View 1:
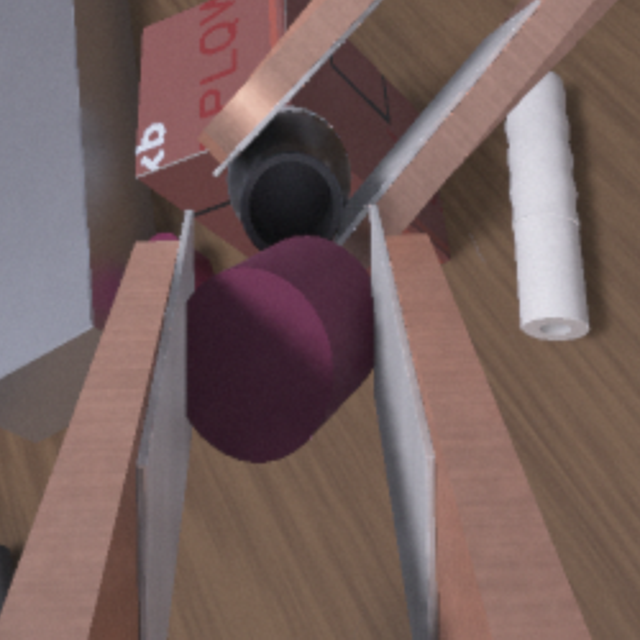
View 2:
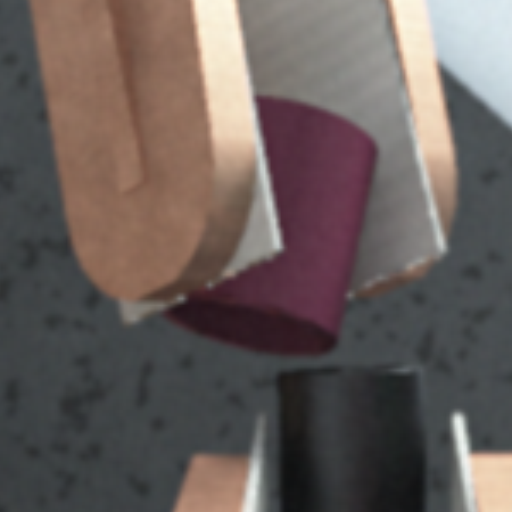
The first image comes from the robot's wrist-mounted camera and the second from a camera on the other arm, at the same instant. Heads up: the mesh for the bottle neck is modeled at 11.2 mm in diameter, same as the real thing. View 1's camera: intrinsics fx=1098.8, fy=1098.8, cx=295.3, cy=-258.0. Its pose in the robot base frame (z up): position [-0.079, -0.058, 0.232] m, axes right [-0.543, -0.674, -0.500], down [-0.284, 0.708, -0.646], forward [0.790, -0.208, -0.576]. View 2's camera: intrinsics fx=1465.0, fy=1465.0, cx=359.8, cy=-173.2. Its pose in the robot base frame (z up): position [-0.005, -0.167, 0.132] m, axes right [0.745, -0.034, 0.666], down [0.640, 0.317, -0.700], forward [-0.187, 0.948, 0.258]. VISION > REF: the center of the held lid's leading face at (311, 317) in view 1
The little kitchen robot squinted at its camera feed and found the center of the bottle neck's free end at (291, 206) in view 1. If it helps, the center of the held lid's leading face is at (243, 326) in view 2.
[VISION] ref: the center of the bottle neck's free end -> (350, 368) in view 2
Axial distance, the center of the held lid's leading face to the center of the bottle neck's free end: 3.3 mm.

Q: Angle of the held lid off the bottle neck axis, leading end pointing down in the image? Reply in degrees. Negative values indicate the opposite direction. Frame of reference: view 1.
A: -1
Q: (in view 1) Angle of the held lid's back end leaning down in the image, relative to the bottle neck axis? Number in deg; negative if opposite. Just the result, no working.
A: +1
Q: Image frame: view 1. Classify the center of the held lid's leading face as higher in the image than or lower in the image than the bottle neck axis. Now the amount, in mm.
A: lower, 10.1 mm
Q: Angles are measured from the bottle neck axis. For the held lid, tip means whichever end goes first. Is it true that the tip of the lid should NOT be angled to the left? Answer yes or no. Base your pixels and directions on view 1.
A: no
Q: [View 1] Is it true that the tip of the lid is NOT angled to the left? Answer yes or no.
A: yes
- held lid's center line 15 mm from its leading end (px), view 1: (257, 357)
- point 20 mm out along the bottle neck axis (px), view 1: (293, 236)
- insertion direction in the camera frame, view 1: [-0.01, 0.27, 0.96]
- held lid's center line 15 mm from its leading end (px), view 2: (287, 153)
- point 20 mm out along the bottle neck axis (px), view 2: (341, 105)
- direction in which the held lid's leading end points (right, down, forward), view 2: [-0.21, 0.81, -0.54]
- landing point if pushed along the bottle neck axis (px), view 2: (244, 370)
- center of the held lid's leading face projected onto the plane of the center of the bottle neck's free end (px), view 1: (310, 310)
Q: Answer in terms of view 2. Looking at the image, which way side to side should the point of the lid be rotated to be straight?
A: Right
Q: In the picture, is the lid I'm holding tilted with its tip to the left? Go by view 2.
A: Yes
